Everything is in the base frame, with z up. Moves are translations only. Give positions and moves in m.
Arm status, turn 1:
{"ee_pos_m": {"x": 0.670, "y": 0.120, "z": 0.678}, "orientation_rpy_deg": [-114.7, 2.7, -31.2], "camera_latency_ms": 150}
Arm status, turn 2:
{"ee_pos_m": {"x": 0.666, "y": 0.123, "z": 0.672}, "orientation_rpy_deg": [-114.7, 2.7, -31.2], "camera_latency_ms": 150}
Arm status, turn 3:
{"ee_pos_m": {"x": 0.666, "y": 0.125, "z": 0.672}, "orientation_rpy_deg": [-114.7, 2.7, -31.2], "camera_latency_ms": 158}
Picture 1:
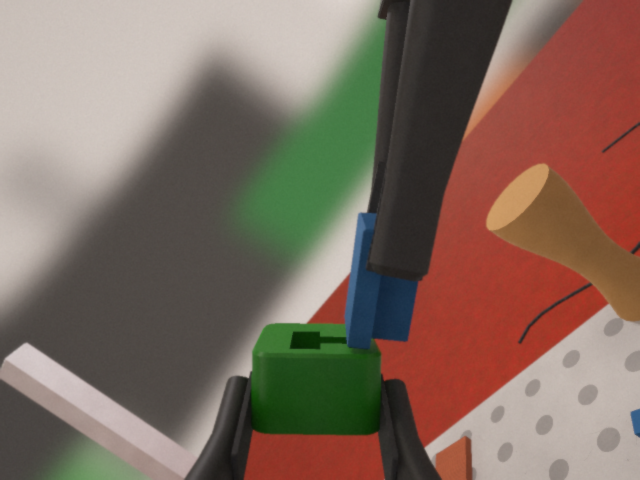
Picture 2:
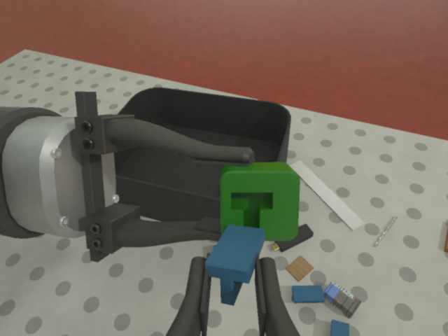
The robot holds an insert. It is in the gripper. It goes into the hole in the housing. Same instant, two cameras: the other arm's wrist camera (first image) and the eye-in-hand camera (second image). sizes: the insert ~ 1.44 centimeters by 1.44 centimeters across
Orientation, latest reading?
[-114.7, 2.7, -31.2]

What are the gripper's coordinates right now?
{"x": 0.666, "y": 0.125, "z": 0.672}

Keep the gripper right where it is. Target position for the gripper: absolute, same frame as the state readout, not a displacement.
{"x": 0.666, "y": 0.125, "z": 0.672}

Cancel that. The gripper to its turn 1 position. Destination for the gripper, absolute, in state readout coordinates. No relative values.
{"x": 0.670, "y": 0.120, "z": 0.678}
